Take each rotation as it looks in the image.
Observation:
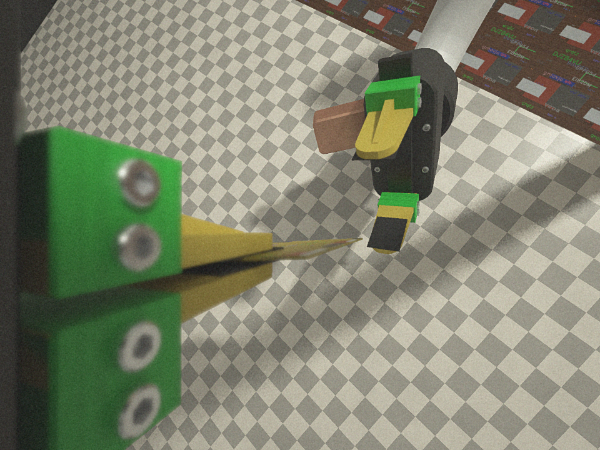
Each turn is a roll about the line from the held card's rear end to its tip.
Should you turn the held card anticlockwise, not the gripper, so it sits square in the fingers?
no
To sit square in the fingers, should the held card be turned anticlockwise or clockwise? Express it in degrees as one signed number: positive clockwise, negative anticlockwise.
+4
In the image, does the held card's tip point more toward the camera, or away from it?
away
